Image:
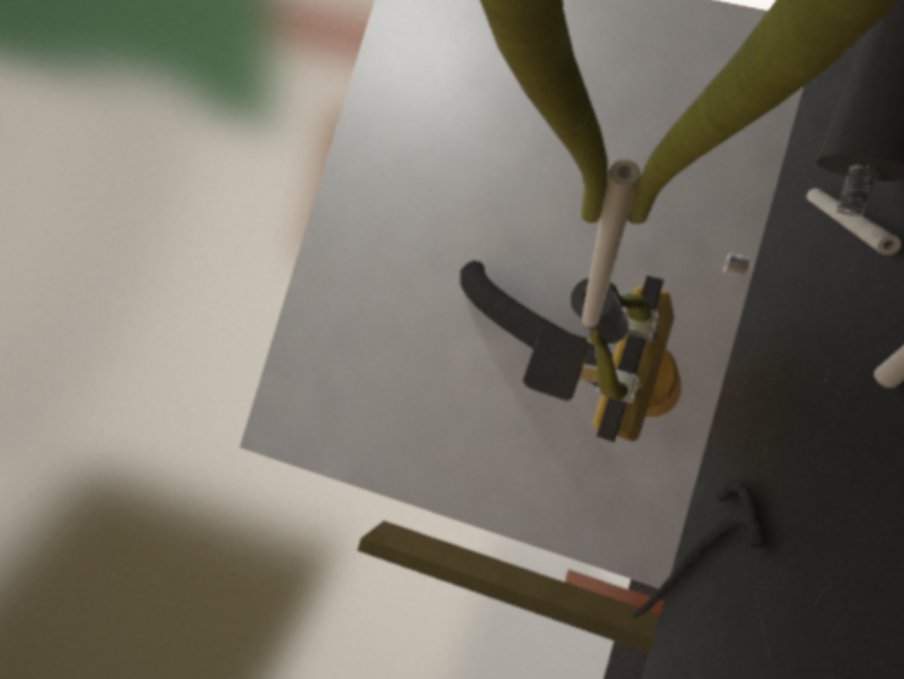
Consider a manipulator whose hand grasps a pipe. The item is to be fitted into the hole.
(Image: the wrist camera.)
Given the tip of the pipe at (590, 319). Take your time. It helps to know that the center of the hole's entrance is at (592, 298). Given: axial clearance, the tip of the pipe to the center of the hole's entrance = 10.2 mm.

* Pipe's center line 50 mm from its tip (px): (601, 273)
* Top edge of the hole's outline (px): (591, 289)
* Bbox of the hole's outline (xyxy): [582, 289, 601, 307]
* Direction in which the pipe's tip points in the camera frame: [0.00, 0.31, 0.95]
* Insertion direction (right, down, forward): [0.28, 0.28, 0.92]
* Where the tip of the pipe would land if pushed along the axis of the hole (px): (594, 325)
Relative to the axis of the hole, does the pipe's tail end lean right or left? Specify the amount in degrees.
Right, 16.2 deg
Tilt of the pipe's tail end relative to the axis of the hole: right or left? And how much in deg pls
Right, 16.2 deg
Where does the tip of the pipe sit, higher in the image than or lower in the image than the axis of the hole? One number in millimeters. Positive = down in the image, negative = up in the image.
13.4
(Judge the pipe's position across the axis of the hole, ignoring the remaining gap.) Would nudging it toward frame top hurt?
No
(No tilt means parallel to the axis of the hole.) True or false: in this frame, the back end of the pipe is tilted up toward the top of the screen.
True
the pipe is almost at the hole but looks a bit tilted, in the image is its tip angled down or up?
its tip is angled down.
